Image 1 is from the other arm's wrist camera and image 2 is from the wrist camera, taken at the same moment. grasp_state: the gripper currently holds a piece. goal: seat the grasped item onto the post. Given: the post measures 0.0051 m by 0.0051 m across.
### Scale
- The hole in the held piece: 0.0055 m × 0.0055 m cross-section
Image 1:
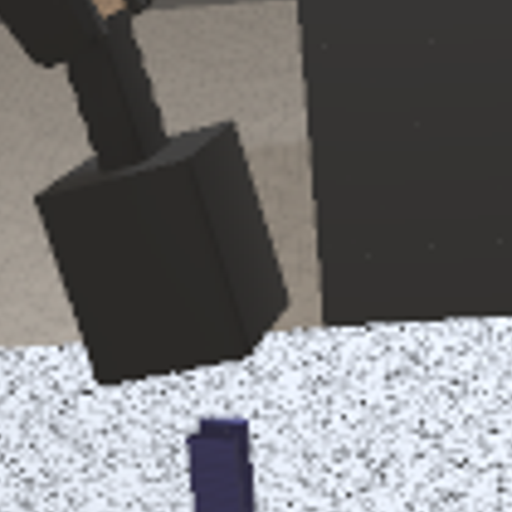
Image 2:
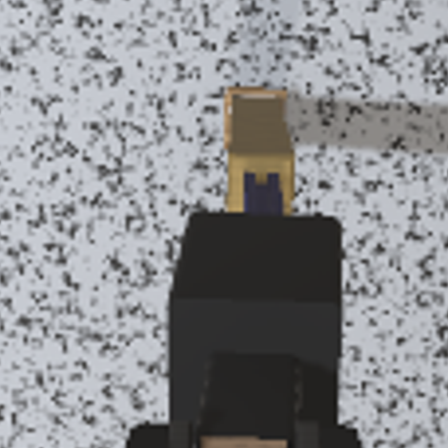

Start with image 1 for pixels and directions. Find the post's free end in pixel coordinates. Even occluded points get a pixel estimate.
(217, 428)
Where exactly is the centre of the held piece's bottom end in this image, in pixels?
(196, 345)
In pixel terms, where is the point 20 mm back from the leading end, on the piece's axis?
(136, 158)
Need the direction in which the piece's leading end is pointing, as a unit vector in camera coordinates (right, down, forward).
[0.31, 0.91, 0.27]
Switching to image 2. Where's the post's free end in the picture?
(266, 251)
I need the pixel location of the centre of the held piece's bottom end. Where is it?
(263, 281)
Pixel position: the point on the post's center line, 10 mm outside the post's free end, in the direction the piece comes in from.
(268, 271)
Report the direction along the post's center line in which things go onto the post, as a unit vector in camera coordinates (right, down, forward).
[0.02, -0.30, 0.95]
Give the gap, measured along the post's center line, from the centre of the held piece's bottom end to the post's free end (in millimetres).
9.1
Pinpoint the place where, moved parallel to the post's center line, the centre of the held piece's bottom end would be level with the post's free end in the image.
(261, 263)
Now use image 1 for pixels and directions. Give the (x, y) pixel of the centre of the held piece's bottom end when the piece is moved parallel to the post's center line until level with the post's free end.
(205, 425)
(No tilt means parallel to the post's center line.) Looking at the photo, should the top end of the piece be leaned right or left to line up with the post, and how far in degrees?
Right, 11°
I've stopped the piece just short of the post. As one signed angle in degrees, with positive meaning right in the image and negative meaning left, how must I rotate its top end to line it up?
11°
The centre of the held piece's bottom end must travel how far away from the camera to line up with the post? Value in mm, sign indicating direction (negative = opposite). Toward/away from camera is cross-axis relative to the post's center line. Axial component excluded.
-0.9
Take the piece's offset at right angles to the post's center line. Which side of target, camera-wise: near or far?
Far.
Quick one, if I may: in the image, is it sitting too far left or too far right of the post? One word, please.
left
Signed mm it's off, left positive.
1.2 mm
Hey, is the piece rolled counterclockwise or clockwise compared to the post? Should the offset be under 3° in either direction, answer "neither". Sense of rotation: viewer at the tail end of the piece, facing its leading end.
neither
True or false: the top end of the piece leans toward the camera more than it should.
False
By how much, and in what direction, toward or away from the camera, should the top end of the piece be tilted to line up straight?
8° toward the camera
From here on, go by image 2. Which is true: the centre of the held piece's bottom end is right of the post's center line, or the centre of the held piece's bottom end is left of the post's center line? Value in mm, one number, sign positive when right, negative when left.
-0.5
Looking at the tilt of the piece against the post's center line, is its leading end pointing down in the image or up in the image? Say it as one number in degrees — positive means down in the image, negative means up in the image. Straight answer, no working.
-13
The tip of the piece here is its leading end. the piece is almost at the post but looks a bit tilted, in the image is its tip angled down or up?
its tip is angled up.
